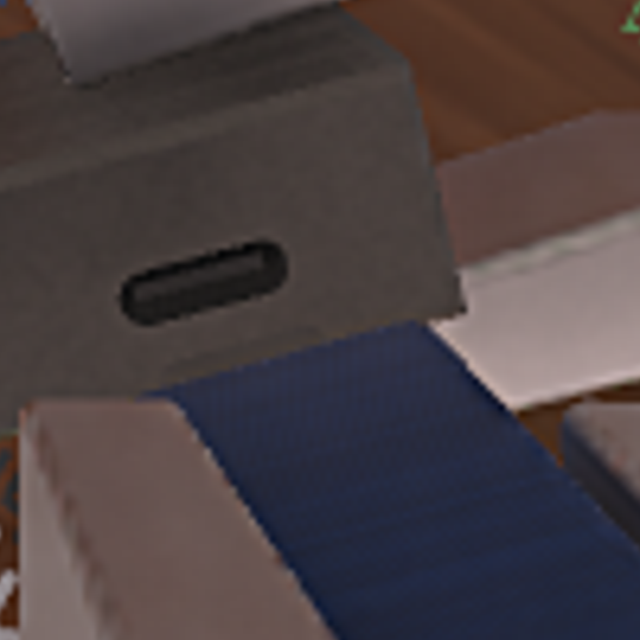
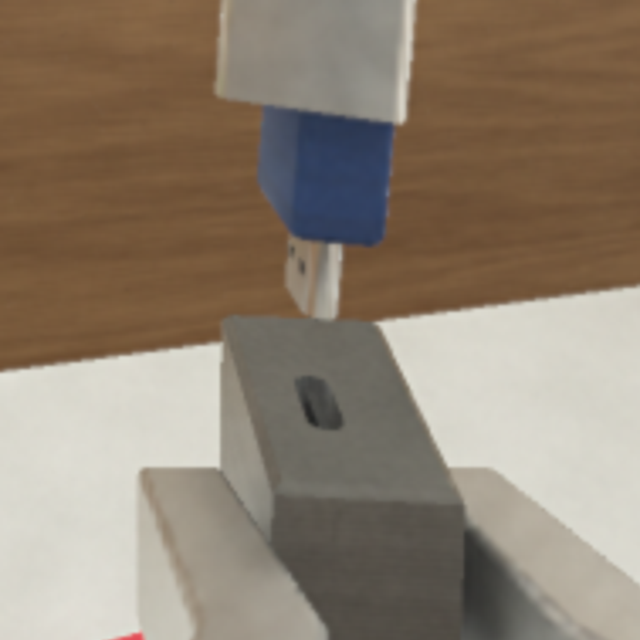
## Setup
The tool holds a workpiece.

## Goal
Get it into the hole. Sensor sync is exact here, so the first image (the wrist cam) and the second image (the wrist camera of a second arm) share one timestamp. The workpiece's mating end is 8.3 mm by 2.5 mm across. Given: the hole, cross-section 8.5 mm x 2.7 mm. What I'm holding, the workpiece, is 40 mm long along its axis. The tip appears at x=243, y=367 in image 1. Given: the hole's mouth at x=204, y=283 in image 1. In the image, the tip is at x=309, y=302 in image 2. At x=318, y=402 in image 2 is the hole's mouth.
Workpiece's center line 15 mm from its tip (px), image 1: x=346, y=503
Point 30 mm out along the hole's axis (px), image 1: x=482, y=587
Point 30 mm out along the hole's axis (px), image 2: x=327, y=25
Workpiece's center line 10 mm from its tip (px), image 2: x=320, y=176
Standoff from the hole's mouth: 8 mm
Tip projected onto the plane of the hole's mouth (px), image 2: x=307, y=394
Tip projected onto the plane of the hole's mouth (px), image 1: x=184, y=301
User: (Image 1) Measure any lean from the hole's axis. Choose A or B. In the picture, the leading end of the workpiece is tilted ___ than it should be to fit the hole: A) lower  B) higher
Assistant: A
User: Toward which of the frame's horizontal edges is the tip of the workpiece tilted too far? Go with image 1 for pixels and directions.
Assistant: Toward the bottom edge
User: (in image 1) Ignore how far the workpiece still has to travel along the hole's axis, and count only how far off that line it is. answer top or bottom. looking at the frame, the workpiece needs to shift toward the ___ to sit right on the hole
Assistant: top
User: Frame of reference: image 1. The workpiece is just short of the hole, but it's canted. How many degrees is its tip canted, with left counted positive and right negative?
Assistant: -5°
